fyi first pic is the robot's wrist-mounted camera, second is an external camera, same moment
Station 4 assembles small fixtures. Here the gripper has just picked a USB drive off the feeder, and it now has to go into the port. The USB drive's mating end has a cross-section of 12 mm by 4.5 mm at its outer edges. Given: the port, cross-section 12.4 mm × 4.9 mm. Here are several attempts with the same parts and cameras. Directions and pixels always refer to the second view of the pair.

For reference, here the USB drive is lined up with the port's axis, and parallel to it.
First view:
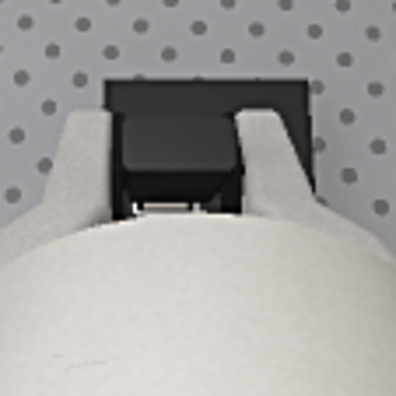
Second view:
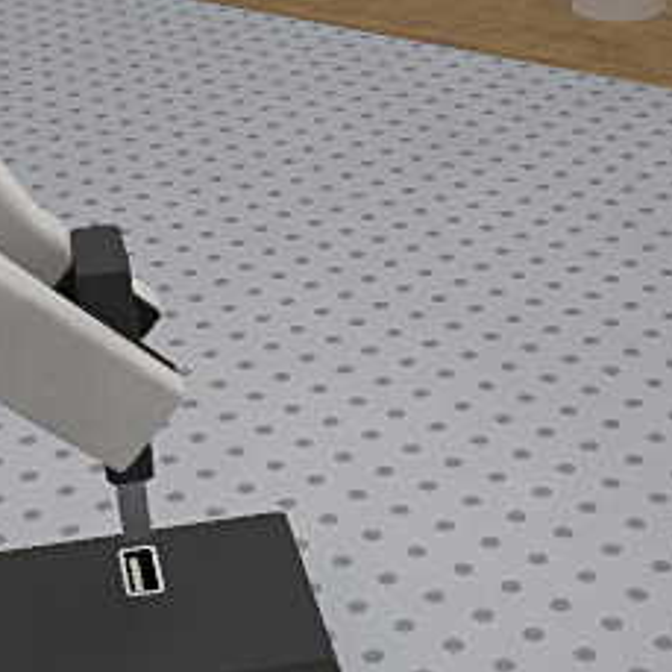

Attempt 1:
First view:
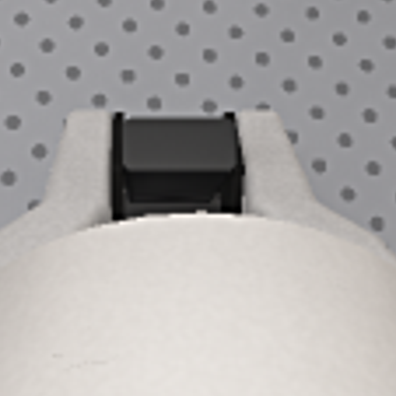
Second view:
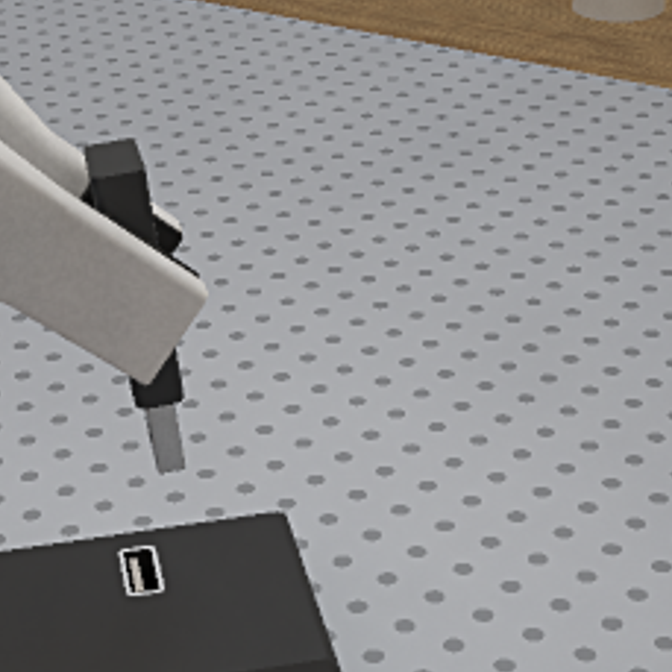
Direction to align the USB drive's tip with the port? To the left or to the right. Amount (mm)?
left, 7 mm
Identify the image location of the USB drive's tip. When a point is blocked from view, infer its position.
(167, 455)
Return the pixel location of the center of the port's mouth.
(141, 570)

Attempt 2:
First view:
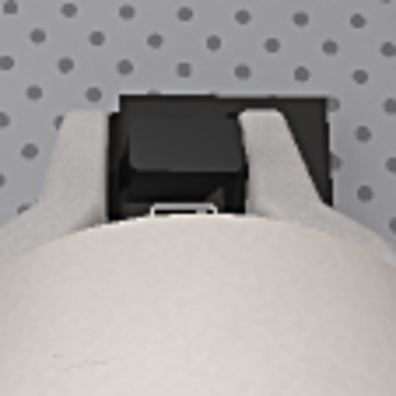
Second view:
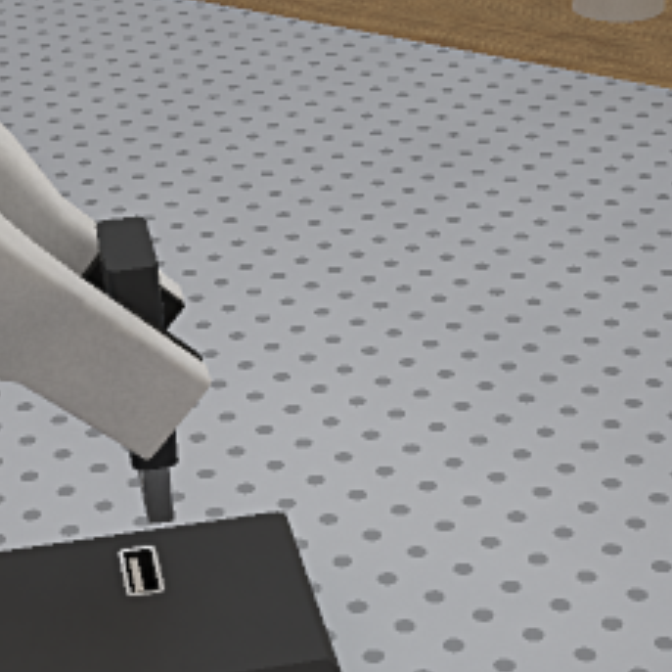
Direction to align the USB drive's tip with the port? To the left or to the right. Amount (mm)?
left, 4 mm
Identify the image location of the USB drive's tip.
(157, 503)
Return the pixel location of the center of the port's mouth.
(141, 570)

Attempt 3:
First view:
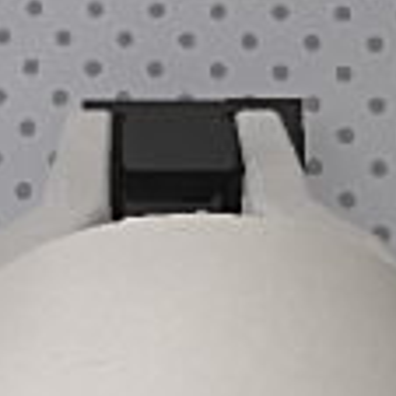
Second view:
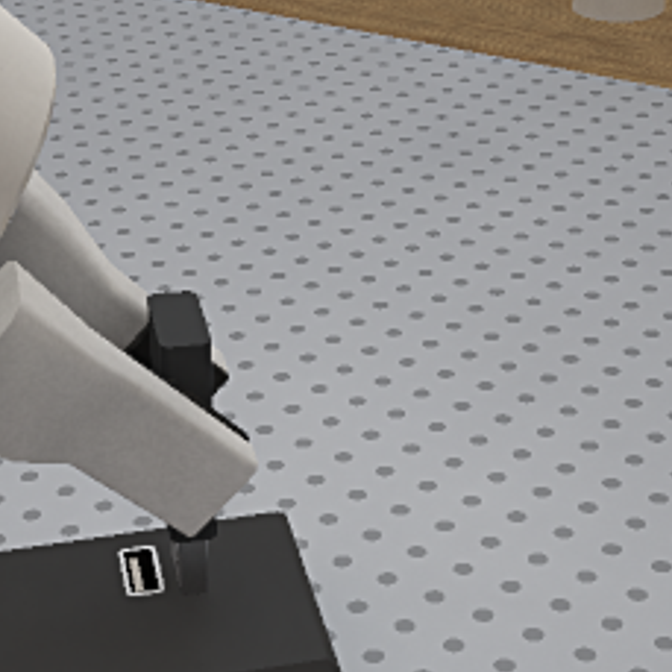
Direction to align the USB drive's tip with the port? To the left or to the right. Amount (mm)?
left, 8 mm
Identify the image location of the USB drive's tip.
(189, 573)
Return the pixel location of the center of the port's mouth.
(141, 570)
